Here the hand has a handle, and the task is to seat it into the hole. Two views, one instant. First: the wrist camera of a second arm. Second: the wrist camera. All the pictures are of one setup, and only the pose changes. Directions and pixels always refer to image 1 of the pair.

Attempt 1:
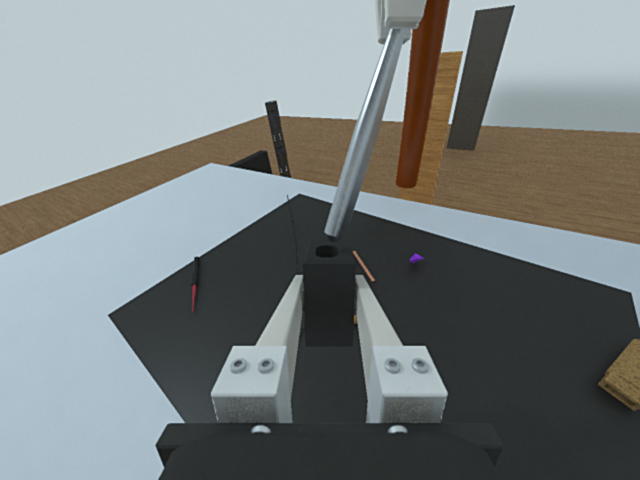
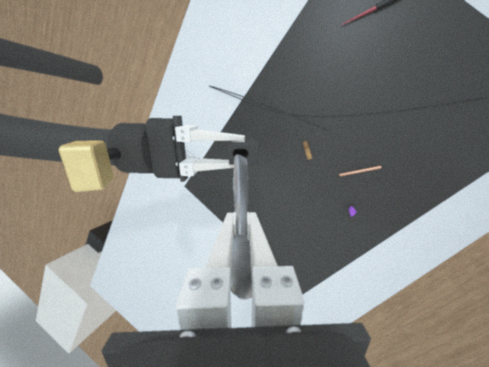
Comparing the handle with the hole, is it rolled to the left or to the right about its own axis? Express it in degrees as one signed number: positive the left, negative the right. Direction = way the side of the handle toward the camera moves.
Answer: 31

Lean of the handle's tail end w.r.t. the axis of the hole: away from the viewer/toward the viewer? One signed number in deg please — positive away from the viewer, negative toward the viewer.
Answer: 1

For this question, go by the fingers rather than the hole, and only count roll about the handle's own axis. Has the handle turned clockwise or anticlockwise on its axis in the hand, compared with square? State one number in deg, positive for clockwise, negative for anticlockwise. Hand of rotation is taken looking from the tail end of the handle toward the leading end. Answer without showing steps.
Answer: 31

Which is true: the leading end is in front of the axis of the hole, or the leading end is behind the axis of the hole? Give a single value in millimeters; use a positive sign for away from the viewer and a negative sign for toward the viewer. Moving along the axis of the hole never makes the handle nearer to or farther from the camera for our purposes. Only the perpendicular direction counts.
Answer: 0.3
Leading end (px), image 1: (333, 239)
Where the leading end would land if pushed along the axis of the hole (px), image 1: (333, 250)

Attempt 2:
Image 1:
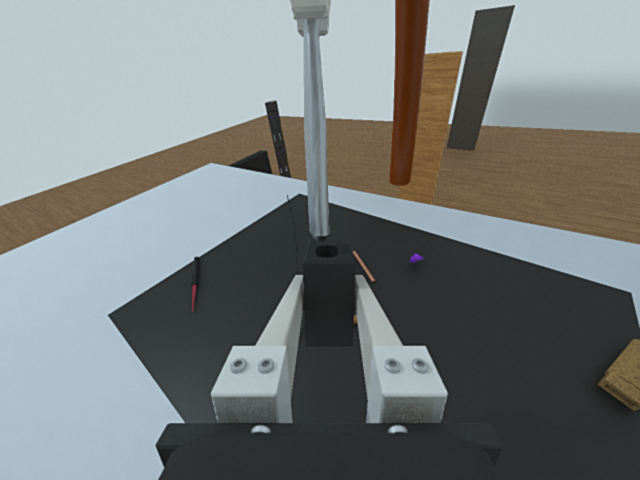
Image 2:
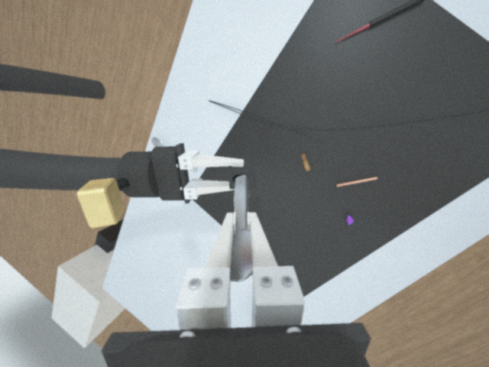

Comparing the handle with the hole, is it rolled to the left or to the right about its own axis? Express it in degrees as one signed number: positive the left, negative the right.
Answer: -20

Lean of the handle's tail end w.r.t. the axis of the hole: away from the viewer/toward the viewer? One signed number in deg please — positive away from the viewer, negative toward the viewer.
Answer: 0

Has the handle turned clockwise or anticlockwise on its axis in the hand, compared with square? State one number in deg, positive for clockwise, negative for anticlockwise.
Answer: -22

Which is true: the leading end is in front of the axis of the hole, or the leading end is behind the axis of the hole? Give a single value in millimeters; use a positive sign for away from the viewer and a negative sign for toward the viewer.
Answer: 2.3
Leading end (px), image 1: (319, 239)
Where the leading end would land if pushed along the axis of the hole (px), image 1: (319, 249)
